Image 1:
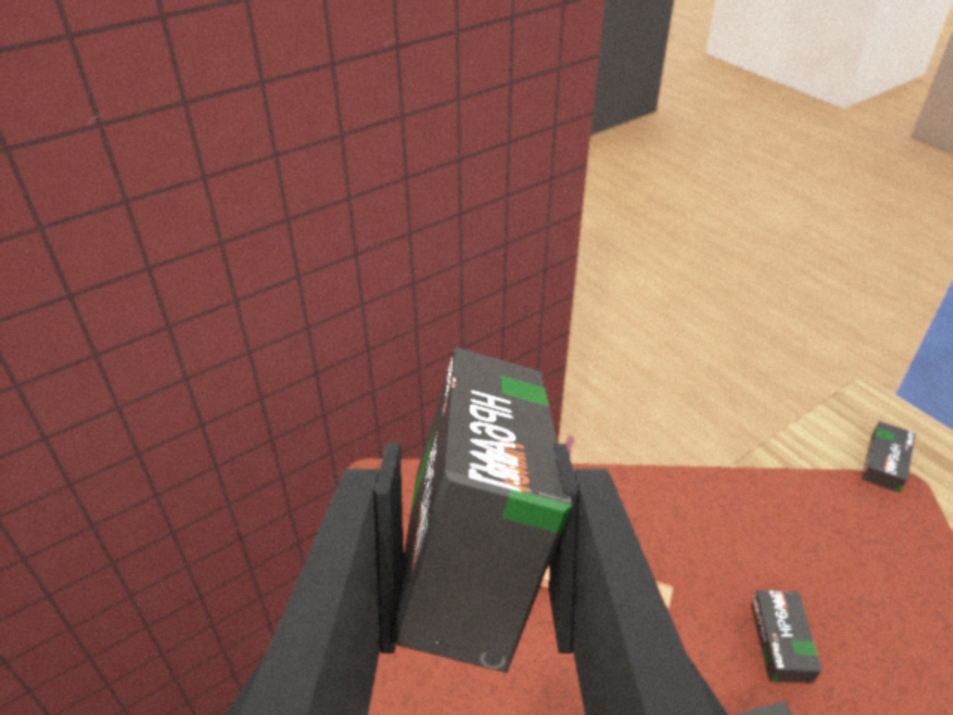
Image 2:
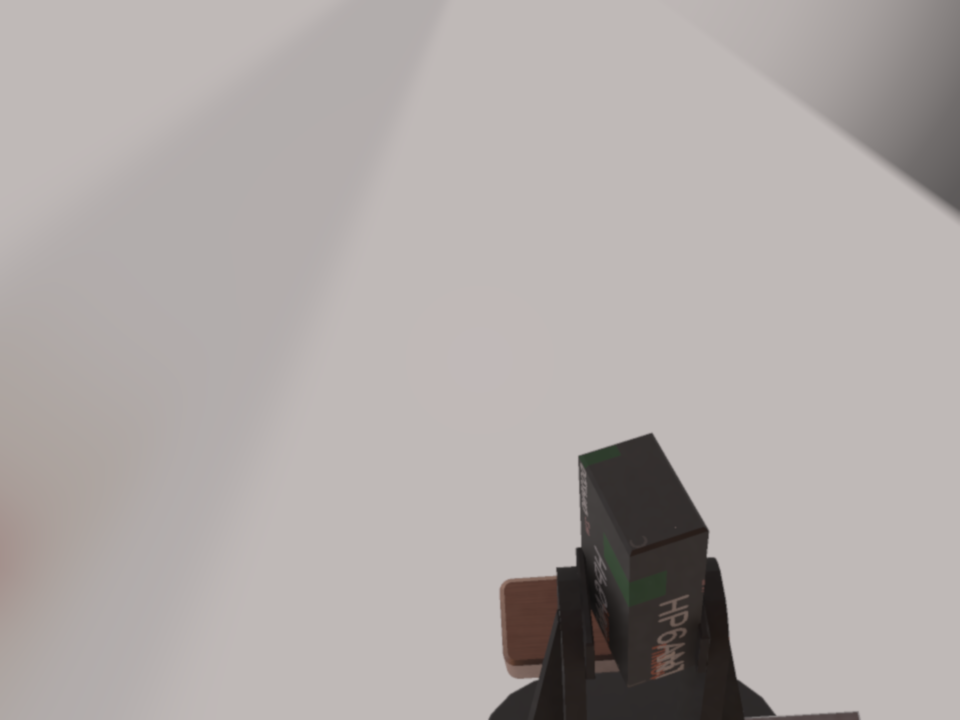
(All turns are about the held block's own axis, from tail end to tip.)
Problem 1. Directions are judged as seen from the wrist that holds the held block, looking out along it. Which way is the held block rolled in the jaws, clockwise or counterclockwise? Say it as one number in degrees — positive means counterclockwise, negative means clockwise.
-17
